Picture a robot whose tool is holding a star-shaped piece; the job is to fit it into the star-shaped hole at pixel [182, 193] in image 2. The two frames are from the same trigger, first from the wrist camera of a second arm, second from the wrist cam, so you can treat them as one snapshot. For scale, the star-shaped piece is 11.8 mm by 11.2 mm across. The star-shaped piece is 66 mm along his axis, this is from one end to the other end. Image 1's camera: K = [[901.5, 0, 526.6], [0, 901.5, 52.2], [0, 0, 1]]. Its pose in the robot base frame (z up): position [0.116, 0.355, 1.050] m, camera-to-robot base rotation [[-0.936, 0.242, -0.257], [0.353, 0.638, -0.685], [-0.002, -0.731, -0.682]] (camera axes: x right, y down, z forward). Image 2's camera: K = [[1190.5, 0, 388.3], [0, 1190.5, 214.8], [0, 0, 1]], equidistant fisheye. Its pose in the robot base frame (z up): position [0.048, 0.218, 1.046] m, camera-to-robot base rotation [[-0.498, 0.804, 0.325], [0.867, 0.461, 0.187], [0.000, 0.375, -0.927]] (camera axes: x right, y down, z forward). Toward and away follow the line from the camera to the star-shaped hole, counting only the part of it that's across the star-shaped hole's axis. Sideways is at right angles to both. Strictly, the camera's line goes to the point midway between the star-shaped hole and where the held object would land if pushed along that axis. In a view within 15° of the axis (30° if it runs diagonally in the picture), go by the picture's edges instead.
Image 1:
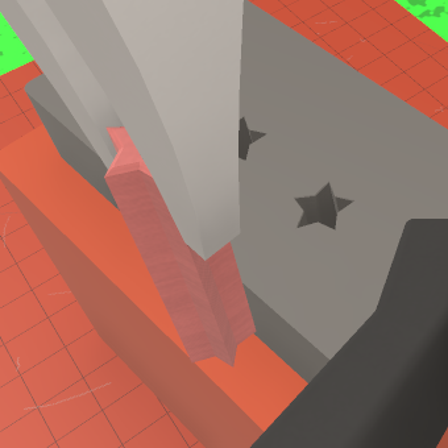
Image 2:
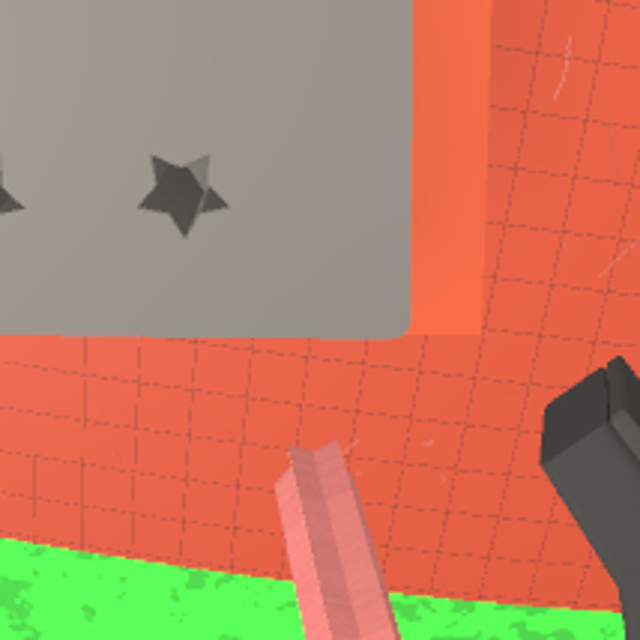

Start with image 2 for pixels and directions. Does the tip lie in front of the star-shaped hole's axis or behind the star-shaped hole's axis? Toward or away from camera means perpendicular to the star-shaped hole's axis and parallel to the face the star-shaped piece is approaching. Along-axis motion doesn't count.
Behind
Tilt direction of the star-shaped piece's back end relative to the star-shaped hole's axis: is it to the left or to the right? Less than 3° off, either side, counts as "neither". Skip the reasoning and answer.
Right
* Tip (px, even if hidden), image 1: (221, 339)
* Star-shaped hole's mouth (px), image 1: (321, 207)
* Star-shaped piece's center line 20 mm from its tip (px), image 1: (204, 294)
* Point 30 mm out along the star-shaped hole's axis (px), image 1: (298, 116)
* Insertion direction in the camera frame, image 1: [0.00, 0.73, 0.68]
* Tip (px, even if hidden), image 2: (312, 467)
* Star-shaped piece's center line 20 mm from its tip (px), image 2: (334, 553)
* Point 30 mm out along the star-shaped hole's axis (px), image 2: (143, 281)
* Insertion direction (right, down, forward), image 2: [0.00, -0.37, 0.93]
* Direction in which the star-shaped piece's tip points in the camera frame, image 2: [-0.19, -0.40, 0.90]
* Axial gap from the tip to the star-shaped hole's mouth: 14.6 mm
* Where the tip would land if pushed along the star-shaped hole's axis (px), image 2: (318, 415)
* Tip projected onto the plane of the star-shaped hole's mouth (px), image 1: (239, 378)
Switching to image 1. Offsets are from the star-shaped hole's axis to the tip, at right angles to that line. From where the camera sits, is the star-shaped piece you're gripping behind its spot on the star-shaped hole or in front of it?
In front
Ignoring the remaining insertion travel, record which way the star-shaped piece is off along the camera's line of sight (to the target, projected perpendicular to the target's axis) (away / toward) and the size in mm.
Toward, 32.5 mm
